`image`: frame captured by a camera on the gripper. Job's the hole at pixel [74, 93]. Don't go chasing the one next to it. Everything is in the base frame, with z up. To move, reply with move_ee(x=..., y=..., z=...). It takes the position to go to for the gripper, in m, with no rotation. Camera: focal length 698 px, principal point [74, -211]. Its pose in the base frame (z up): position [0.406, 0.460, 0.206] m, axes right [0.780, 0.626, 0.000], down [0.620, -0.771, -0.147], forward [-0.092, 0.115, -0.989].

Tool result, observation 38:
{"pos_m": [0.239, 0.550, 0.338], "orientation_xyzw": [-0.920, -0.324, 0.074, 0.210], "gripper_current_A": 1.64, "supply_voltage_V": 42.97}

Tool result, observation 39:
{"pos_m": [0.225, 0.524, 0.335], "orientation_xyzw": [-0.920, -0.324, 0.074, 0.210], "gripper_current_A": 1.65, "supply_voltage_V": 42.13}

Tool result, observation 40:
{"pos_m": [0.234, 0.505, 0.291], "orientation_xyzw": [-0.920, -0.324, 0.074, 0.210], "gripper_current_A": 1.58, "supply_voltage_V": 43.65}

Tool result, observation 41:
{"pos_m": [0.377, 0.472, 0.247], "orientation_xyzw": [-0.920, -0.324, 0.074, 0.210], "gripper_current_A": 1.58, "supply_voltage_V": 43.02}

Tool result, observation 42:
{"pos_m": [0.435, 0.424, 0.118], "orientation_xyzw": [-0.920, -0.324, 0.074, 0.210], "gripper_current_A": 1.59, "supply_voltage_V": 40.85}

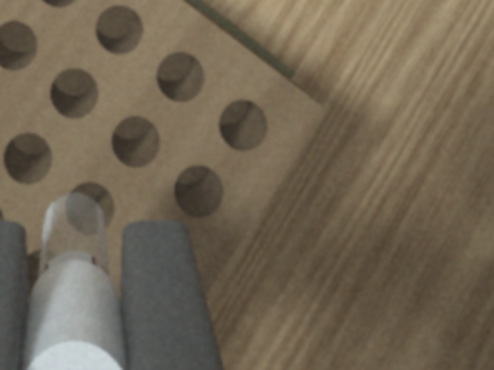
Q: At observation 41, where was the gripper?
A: [0.377, 0.472, 0.247]

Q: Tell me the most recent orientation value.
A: [-0.920, -0.324, 0.074, 0.210]

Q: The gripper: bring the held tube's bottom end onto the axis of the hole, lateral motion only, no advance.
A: move_ee(x=0.430, y=0.431, z=0.118)
